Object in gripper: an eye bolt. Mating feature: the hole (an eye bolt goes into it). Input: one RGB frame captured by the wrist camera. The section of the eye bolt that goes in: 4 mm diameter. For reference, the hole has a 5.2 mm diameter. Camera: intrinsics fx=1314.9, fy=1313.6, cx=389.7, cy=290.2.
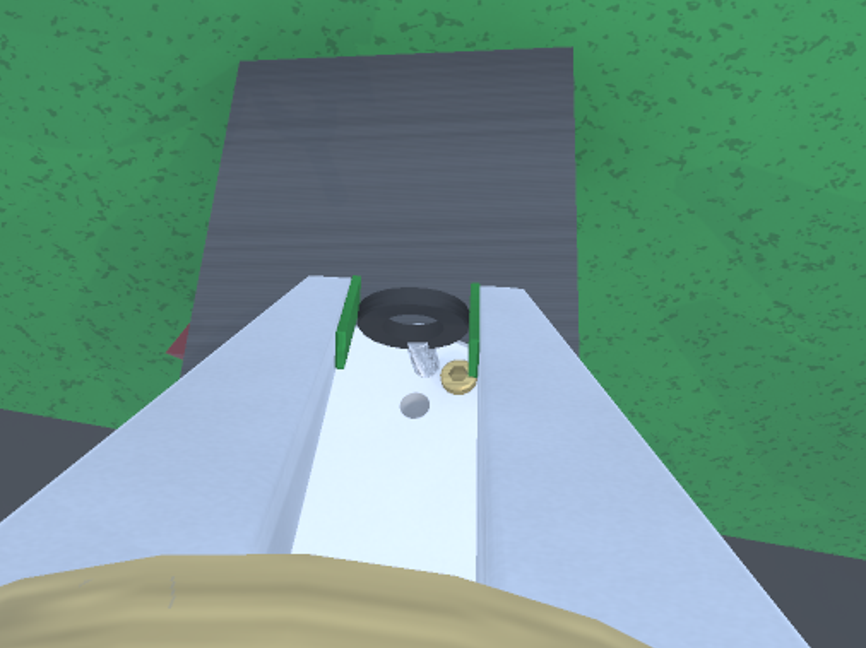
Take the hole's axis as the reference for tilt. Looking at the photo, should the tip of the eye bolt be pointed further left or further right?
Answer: It should be pointed further left.

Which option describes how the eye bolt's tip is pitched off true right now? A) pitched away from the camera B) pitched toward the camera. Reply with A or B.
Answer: A

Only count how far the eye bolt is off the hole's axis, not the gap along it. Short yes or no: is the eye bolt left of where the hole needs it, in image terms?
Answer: No

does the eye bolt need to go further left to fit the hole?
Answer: yes

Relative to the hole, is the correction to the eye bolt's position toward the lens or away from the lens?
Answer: Away from the lens

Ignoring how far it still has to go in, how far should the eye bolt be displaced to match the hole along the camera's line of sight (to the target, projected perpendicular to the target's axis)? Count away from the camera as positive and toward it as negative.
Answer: +9.8 mm

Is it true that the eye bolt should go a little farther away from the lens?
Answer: Yes
